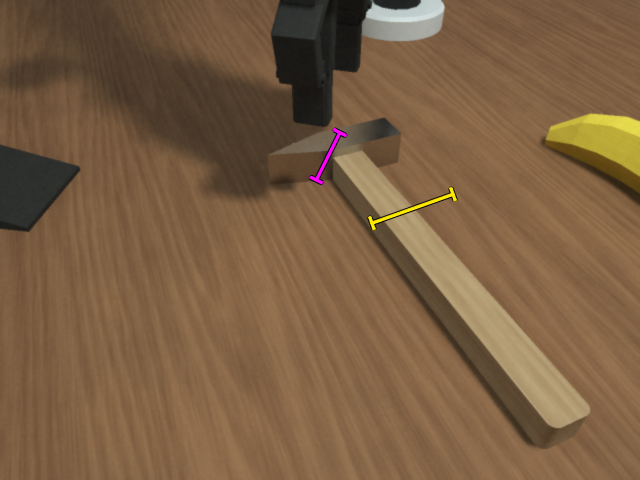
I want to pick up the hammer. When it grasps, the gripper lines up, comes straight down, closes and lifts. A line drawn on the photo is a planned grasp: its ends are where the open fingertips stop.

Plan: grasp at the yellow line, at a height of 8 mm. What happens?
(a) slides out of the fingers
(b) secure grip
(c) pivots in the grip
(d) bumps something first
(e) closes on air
b
